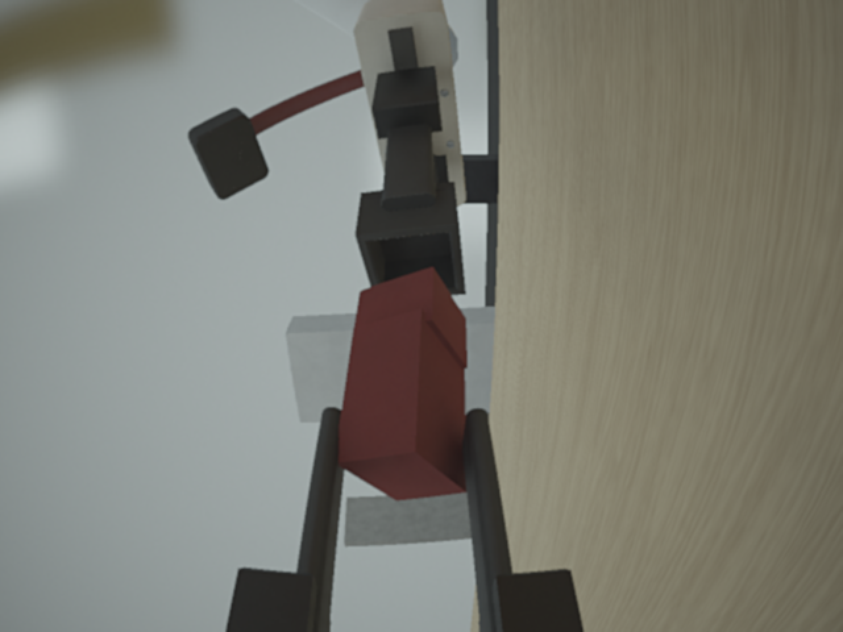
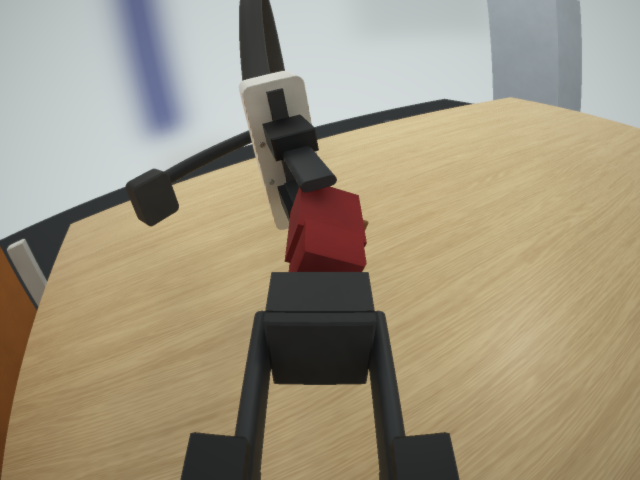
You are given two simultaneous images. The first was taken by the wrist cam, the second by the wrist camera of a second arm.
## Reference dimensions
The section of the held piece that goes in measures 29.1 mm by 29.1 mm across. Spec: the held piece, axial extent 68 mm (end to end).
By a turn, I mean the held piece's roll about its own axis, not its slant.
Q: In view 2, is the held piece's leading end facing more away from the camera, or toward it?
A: Toward

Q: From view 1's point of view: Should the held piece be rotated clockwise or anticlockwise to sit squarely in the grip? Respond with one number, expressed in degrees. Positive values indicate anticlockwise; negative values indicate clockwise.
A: -28

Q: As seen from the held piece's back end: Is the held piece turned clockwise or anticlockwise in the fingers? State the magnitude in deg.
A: Anticlockwise, 28 deg

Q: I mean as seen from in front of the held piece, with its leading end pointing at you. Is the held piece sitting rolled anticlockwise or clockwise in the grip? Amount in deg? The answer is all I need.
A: Clockwise, 28 deg
